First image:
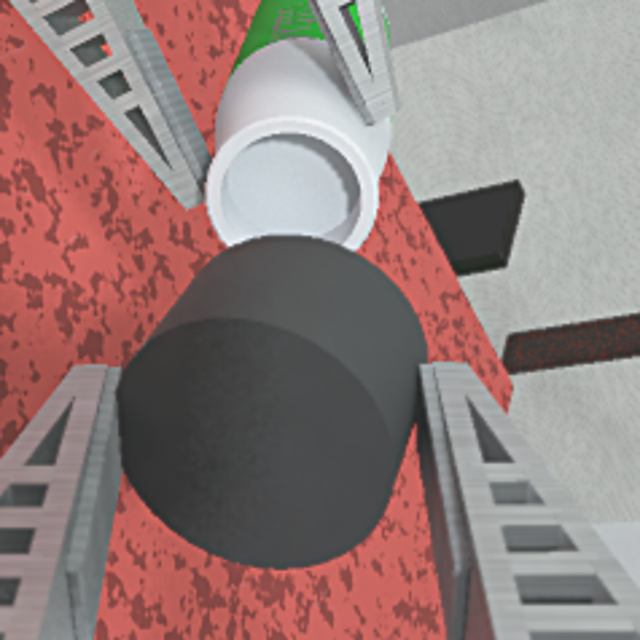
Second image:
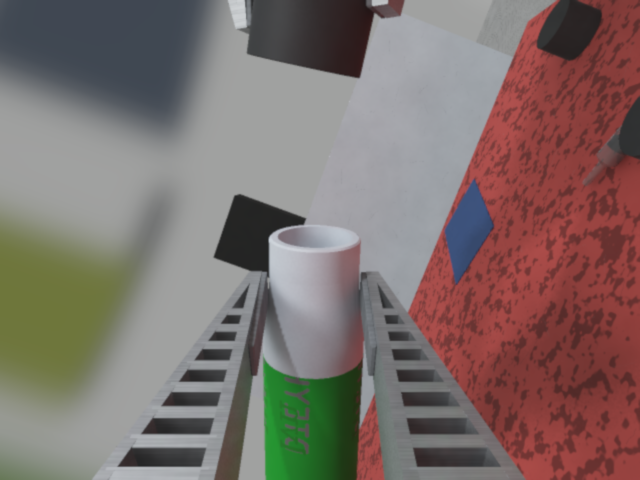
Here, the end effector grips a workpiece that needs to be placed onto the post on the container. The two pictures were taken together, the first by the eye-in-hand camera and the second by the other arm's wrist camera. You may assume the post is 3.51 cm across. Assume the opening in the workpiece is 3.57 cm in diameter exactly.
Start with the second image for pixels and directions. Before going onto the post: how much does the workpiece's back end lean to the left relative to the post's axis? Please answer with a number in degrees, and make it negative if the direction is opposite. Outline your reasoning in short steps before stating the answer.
Leading end at (303, 66)
20 mm back along its center line: (315, 3)
If it were straight, that would be at (304, 2)
The difference has a component of 10.7 px to the right
At about 2.98 px/mm, that's 10.7 / 2.98 = 3.6 mm
Its back end leans asin(3.6 / 20) = 10° that way, so its leading end points to the left
Final answer: -10
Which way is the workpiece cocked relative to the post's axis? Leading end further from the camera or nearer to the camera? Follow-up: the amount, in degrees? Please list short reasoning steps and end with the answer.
If it were straight, the workpiece would be seen about 94° from end-on
It's seen about 89° from end-on
Its back end leans 94 - 89 = 5° nearer to the camera, so its leading end points further from the camera
Final answer: further, 5°
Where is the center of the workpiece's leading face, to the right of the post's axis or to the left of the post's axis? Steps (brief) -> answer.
Leading end at (303, 66), post at (315, 236)
Gap along the axis ≈ 61.2 mm
Pushed straight on, it lands at (302, 234)
Its miss has a component of 12.6 px to the left
Scale that way ≈ 2.59 px/mm
Offset = 12.6 / 2.59 = 4.9 mm
Final answer: left
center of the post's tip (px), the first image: (290, 199)
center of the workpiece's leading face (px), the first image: (300, 350)
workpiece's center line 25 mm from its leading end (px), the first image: (254, 439)
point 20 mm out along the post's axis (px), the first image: (283, 240)
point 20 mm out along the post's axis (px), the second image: (316, 184)
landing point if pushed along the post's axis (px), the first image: (318, 201)
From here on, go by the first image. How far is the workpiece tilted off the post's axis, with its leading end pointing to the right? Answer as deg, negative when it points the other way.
+11
